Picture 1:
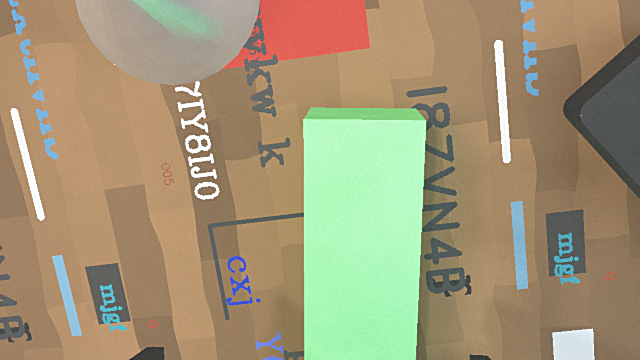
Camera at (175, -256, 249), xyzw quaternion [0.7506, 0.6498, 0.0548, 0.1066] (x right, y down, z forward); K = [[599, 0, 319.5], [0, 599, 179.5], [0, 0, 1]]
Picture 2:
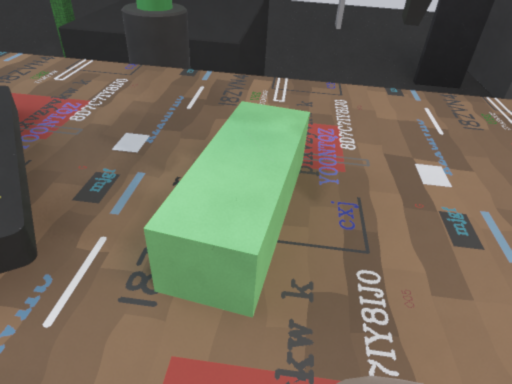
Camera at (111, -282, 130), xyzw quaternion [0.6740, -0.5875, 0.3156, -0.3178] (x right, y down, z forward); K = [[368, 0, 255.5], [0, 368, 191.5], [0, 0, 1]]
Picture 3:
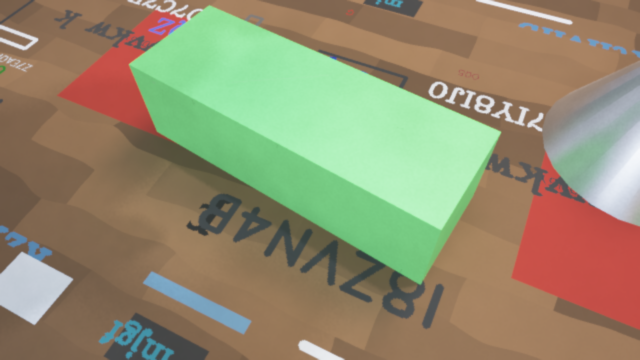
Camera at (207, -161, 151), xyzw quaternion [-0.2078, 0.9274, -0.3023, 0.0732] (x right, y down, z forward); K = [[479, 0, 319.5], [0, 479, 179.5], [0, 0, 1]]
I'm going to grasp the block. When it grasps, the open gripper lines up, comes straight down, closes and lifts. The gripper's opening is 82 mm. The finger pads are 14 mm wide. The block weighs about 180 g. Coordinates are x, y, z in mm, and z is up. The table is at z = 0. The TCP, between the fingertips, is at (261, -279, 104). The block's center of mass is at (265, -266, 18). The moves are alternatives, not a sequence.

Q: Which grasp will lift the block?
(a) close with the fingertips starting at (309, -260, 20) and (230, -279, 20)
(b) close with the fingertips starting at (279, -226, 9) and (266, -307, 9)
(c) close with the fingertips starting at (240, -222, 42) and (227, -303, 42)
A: (b)

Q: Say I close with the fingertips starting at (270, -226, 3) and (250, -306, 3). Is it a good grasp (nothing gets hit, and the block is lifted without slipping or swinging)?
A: Yes.

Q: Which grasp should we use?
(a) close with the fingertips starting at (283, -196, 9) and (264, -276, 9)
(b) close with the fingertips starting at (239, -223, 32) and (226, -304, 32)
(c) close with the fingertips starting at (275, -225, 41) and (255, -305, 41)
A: (b)

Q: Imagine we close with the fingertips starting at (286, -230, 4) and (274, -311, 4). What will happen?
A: It's held firmly, and lifts cleanly.

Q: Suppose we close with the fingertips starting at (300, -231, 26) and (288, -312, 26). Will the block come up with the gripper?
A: Yes.

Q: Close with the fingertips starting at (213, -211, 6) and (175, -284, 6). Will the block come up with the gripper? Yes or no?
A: No

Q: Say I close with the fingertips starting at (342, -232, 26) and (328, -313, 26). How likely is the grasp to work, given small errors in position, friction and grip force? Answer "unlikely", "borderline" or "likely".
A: borderline
